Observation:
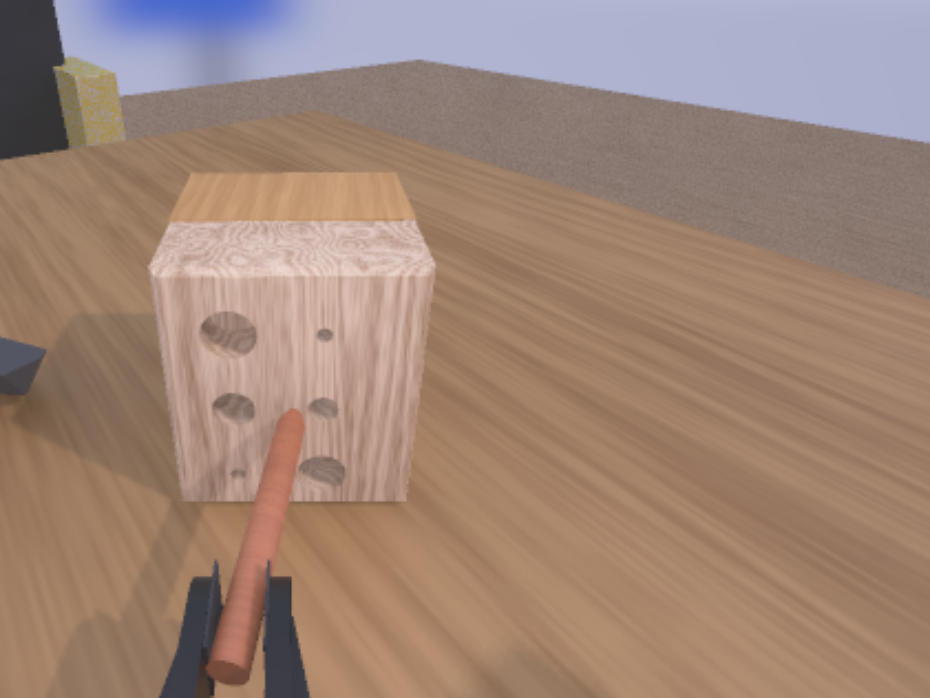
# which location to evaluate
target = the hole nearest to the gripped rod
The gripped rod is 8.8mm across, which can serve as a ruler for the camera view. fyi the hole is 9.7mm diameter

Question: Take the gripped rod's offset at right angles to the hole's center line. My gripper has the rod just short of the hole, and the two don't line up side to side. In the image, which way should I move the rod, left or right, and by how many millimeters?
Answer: Right, 9 mm
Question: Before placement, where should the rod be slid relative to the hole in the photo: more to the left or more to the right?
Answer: It should be slid more to the right.
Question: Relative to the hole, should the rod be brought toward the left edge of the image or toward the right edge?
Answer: It should be brought toward the right edge.
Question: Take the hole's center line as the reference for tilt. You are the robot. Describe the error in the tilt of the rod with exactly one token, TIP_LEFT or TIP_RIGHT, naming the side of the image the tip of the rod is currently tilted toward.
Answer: TIP_RIGHT
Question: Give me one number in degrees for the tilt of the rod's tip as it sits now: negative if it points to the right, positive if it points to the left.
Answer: -10°
